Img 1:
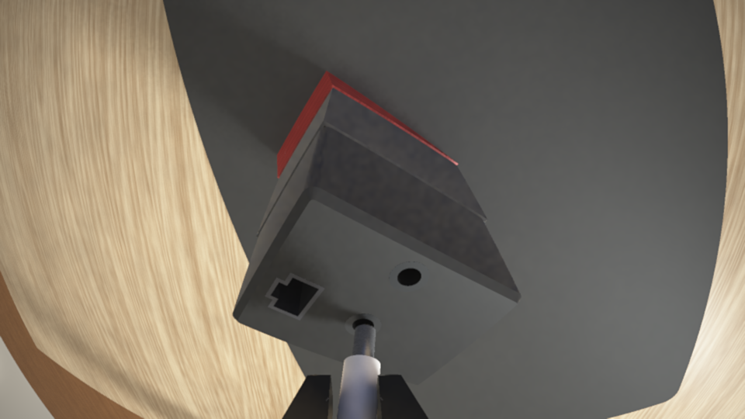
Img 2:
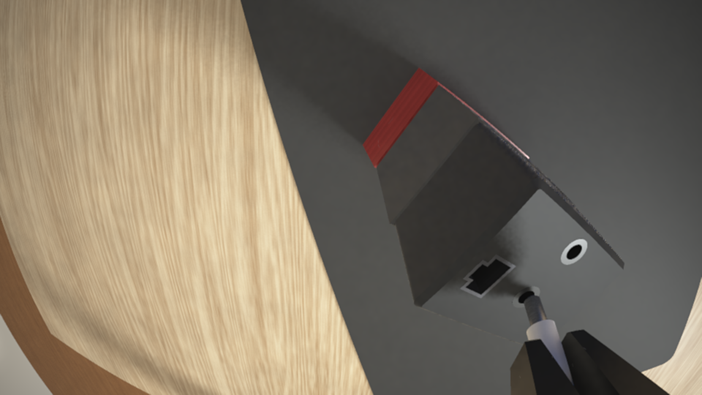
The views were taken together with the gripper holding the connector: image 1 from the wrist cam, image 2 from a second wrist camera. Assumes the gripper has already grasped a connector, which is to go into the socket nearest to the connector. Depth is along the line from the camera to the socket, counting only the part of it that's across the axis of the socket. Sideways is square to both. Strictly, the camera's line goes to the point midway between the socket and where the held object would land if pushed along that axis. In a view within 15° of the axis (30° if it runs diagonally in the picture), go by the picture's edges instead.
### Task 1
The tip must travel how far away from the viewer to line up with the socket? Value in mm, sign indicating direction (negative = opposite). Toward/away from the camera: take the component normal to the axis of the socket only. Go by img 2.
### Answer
0.4
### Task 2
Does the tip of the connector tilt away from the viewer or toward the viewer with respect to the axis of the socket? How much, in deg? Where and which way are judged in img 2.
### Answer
0°
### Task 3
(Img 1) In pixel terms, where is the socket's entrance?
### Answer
(363, 325)
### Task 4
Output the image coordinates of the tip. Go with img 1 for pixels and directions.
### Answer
(365, 328)
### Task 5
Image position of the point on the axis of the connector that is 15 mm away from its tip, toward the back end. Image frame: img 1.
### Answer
(360, 377)
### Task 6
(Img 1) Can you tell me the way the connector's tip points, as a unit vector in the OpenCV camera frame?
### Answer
[0.07, -0.60, 0.80]
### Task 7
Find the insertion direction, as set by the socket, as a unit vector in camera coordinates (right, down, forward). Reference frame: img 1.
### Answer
[-0.04, -0.52, 0.85]
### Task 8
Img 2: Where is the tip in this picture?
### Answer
(531, 298)
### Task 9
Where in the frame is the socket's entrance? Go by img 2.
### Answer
(526, 297)
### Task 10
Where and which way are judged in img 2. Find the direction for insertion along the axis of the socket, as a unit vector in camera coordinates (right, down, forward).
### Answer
[-0.04, -0.52, 0.85]
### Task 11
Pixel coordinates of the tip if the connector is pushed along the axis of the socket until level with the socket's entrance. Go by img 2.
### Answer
(529, 294)
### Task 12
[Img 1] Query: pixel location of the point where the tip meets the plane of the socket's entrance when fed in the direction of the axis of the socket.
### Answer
(365, 323)
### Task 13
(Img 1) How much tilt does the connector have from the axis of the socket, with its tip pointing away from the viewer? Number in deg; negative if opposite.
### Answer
-5
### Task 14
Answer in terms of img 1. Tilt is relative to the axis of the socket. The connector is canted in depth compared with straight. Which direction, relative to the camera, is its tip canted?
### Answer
Toward the camera
